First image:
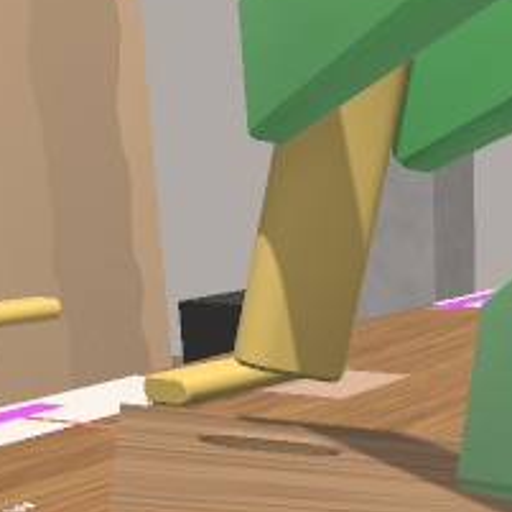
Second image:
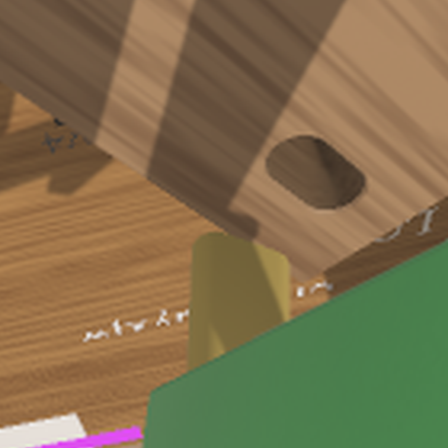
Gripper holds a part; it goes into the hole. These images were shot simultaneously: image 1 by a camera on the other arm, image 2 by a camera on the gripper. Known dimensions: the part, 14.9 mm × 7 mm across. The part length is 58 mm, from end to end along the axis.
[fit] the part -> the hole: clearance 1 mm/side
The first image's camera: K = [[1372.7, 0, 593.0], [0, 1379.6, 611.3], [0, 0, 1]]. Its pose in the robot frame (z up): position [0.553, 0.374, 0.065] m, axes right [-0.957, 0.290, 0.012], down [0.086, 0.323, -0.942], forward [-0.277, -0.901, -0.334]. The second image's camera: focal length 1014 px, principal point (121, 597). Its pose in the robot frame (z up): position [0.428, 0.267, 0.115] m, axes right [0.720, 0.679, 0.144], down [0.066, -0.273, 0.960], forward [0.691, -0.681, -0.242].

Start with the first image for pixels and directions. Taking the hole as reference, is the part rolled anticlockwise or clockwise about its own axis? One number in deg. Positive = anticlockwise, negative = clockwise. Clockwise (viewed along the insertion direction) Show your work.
Across its tip, its midline runs from (240, 364) to (332, 380)
Matched to the hole, that would run from (235, 361) to (338, 383)
So it's rolled about 21° anticlockwise
=> 21
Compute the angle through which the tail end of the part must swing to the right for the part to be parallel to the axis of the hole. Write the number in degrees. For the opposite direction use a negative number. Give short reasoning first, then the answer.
Tip at (287, 372)
30 mm back along its center line: (335, 136)
If it were straight, that would be at (310, 130)
The difference has a component of 26.5 px to the right
At about 8.27 px/mm, that's 26.5 / 8.27 = 3.2 mm
Its tail end leans asin(3.2 / 30) = 6° that way, so its tip points to the left
=> -6
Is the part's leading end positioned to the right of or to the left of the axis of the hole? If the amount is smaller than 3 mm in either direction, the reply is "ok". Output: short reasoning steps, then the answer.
Tip at (287, 372), hole at (270, 443)
Gap along the axis ≈ 6.8 mm
Pushed straight in, it lands at (282, 424)
Its miss has a component of 10.8 px to the right
Scale that way ≈ 8.1 px/mm
Offset = 10.8 / 8.1 = 1.3 mm
=> ok
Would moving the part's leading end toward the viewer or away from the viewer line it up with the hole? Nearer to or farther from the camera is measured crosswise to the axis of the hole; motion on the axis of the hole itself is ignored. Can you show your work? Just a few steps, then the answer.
The first image: tip at (287, 372), hole at (270, 443)
The second image: tip at (240, 254), hole at (316, 177)
Let g be the gap along the axis, d the offset away from the first image's camera, and s the offset to the right in the first image
s ≈ 1.3 mm
In the first image it looks 9.3 mm out along the axis: 0.98 g + 0.2 d = 9.3
In the second image it looks -12.0 mm across the axis (right is positive): -0.9 d - 0.45 s = -12.0
Solving: g = 6.9 mm, d = 12.7 mm
=> toward
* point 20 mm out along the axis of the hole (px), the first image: (285, 276)
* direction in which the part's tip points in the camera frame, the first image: [-0.25, 0.94, 0.23]
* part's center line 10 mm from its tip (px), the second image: (239, 309)
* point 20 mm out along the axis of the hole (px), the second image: (330, 296)
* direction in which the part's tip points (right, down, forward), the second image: [0.06, -0.91, 0.40]
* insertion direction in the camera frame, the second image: [-0.03, -0.94, 0.34]
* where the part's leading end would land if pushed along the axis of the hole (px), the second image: (237, 215)
